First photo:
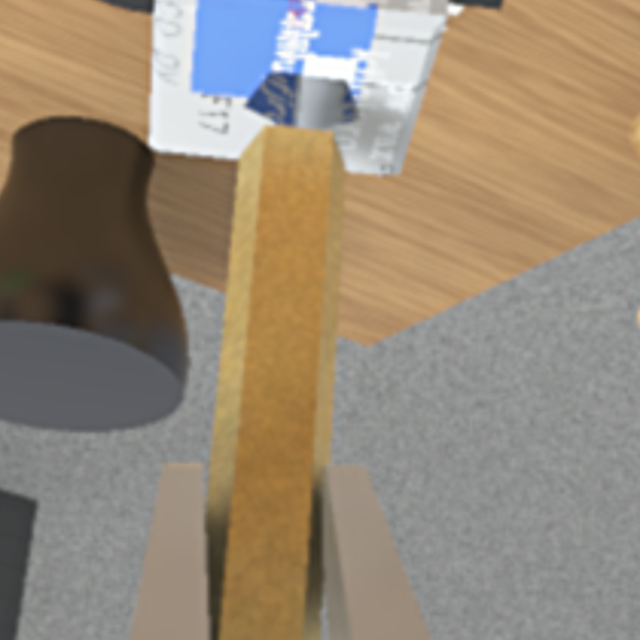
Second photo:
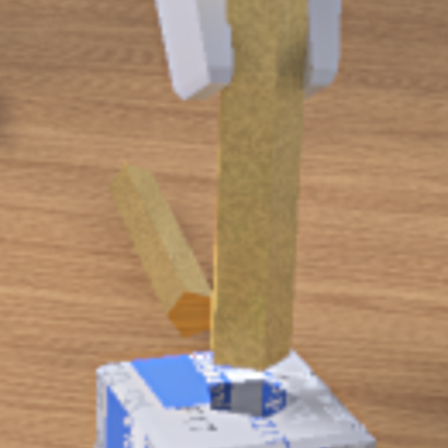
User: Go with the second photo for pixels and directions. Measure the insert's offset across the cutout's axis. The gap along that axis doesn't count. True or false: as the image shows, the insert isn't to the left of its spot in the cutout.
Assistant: False
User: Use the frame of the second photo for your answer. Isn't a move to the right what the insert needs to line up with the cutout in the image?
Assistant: Yes
